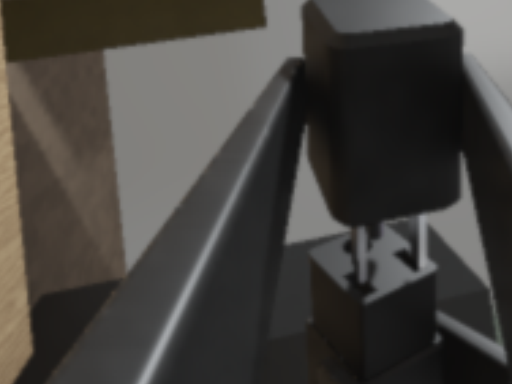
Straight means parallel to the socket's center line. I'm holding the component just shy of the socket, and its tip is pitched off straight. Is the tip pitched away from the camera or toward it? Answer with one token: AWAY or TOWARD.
AWAY
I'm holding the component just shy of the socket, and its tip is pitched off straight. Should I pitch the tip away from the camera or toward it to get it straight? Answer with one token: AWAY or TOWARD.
TOWARD
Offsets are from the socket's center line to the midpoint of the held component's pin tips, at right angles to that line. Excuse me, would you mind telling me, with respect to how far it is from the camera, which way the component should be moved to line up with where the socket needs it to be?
Farther from the camera
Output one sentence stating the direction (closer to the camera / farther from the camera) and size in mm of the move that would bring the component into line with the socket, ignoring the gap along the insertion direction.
Move it 2.0 mm farther from the camera.
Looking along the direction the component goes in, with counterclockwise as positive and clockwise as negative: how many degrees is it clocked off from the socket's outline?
-18°
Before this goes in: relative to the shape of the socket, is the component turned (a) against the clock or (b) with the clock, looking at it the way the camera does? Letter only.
b
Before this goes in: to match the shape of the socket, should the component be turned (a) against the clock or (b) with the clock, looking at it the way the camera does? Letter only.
a
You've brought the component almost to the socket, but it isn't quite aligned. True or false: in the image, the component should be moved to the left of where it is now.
True
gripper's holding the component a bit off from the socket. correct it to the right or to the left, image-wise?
to the left
